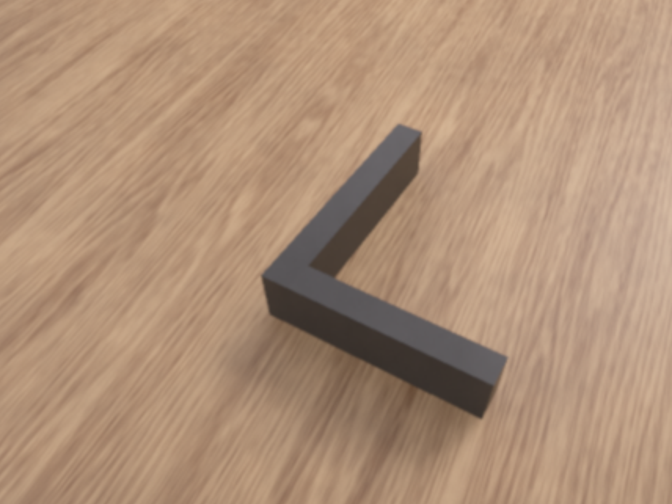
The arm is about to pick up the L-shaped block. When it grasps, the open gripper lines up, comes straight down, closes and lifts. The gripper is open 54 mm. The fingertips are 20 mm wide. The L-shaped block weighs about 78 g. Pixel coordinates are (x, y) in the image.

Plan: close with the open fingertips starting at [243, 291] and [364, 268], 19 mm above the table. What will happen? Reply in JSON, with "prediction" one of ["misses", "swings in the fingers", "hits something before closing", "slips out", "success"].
{"prediction": "success"}
